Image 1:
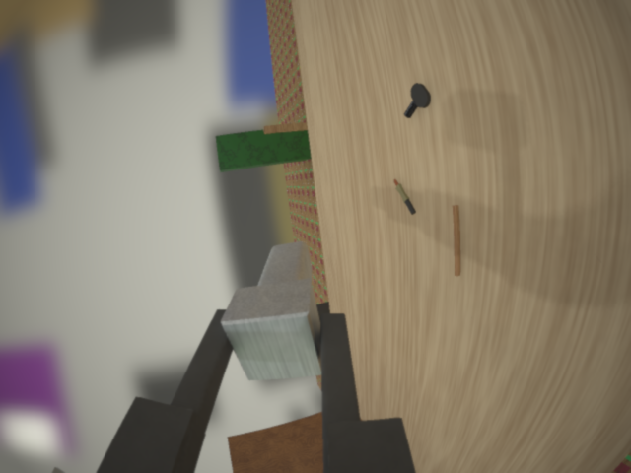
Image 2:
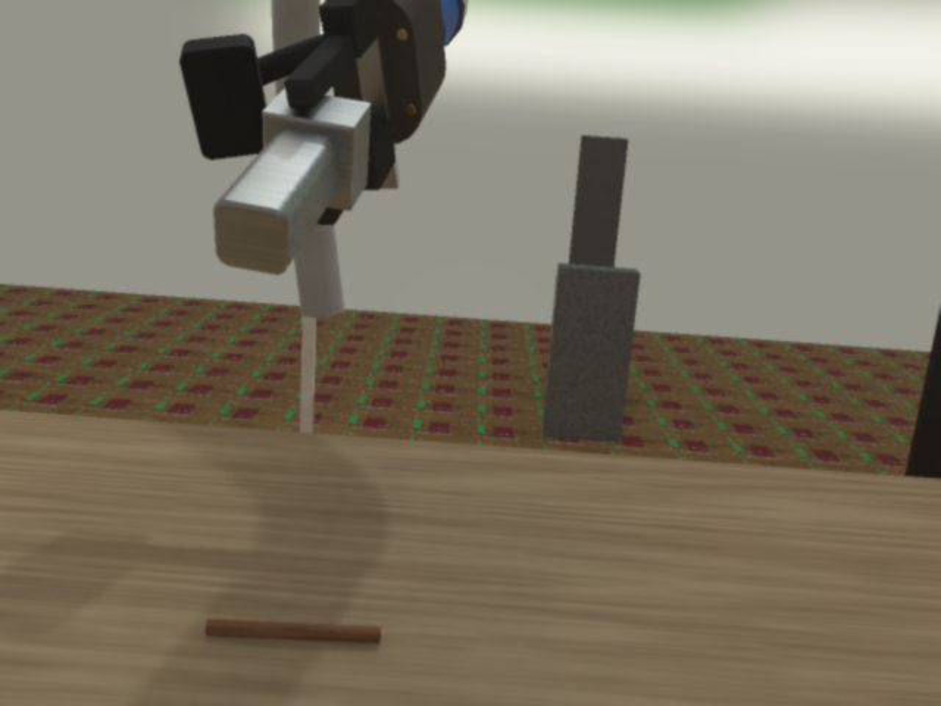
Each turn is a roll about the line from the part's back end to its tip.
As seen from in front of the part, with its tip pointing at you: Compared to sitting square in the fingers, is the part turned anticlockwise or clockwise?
Clockwise
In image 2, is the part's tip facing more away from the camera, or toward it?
Toward
